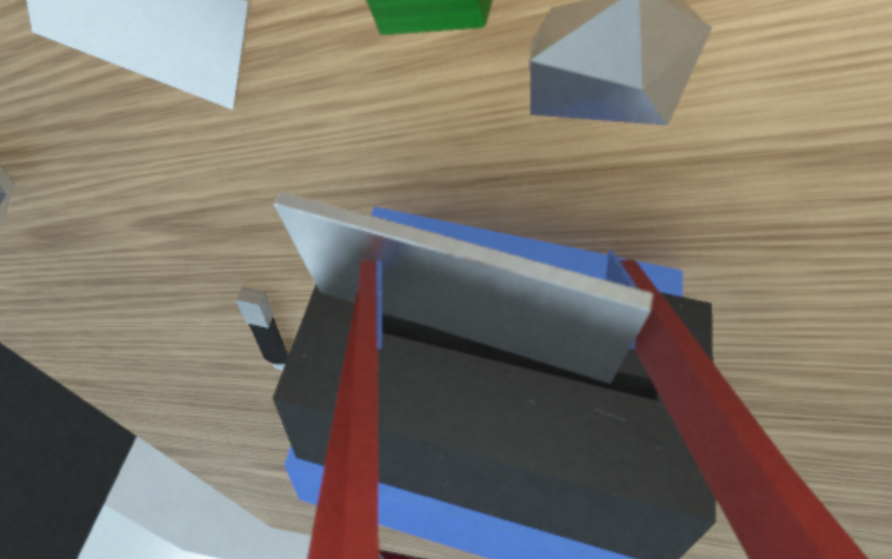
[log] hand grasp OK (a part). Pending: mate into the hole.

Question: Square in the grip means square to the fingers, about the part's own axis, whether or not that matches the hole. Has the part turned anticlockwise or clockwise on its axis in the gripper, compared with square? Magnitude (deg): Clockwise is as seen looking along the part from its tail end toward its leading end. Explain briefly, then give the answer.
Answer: Across its leading end, its midline runs from [322, 286] to [611, 376]
Square in the fingers, that would run from [312, 334] to [611, 323]
So it's rolled about 20° clockwise
=> Clockwise, 20°

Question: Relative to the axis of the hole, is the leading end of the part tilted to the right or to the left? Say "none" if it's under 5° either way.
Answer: none

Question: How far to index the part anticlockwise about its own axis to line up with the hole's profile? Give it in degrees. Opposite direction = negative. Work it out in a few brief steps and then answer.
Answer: Across its leading end, its midline runs from [322, 286] to [611, 376]
Matched to the hole, that would run from [319, 296] to [613, 364]
So it's rolled about 4° clockwise
=> 4

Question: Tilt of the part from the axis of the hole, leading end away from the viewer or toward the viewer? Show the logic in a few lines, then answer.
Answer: Leading end at [458, 329]
30 mm back along its center line: [453, 272]
If it were straight, that would be at [463, 245]
The difference has a component of 26.9 px toward the viewer
At about 5.27 px/mm, that's 26.9 / 5.27 = 5.1 mm
Its tail end leans asin(5.1 / 30) = 10° that way, so its leading end points away from the viewer
=> Away

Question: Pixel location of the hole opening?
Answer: [503, 353]

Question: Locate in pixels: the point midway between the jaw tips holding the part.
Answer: [493, 275]

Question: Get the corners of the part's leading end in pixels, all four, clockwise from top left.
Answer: [325, 280], [612, 369], [610, 383], [320, 292]

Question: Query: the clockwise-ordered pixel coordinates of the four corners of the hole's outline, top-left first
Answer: [365, 310], [658, 380], [657, 401], [359, 327]

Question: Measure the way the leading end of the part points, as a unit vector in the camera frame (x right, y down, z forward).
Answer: [0.13, 0.56, 0.82]

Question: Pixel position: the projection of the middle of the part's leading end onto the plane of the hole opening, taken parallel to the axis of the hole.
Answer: [457, 348]

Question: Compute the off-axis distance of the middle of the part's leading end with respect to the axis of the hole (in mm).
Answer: 9.2 mm
